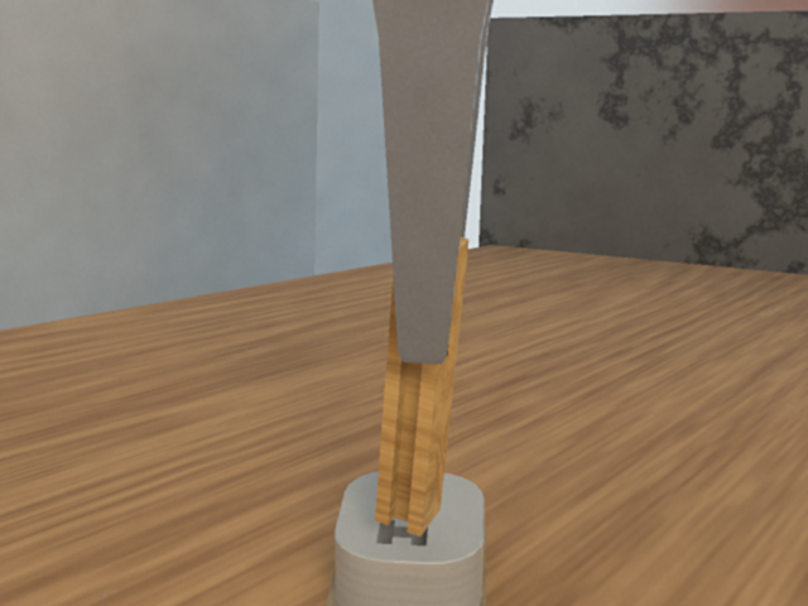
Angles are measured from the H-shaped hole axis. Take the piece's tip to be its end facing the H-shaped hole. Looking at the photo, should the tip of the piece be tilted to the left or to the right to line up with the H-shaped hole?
To the right.
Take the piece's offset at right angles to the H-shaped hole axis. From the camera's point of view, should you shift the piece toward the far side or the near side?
The far side
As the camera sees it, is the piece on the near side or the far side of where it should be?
the near side
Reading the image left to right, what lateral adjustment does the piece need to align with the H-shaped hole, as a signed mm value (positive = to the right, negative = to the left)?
-1 mm
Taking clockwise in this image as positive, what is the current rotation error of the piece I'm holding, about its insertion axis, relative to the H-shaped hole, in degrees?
+20.3°
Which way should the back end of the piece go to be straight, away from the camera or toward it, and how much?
Away from the camera, 8.4 degrees.
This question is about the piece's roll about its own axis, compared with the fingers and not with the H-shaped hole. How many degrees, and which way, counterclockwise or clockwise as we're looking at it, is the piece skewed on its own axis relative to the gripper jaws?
17.3 degrees clockwise
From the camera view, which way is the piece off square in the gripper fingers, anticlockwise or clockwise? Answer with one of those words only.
clockwise
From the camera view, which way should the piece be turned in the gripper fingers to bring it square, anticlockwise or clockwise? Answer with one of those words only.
anticlockwise
